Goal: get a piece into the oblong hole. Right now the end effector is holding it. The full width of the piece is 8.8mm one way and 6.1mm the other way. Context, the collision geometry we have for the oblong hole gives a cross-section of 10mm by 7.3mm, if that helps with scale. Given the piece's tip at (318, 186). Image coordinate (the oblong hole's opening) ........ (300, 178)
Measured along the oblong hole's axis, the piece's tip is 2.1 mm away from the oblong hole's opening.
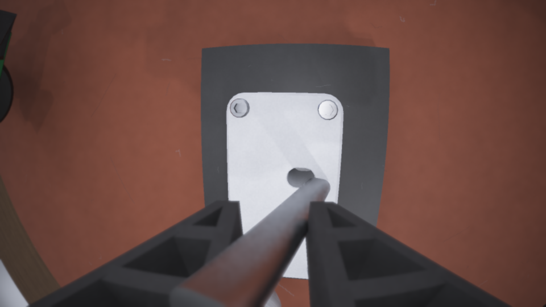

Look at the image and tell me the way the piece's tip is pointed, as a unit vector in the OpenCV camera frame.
[0.32, -0.07, 0.94]
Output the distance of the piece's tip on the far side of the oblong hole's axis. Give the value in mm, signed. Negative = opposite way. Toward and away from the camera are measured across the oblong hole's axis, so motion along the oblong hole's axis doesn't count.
2
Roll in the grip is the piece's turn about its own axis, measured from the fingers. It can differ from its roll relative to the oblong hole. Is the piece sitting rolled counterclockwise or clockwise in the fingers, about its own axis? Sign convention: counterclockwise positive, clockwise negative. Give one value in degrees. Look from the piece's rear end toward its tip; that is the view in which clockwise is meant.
-7
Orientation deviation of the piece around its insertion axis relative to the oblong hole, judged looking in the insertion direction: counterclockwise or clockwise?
clockwise
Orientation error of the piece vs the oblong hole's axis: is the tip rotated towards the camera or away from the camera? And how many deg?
away, 6°
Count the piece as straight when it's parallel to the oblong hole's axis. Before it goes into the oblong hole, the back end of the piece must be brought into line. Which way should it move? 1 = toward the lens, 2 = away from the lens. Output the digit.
2
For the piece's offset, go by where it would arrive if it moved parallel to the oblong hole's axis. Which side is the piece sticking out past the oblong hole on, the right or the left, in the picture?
right
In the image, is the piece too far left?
No
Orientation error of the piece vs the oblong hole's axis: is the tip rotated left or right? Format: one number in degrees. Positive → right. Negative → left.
10
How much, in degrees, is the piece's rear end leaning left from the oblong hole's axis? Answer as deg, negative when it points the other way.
10
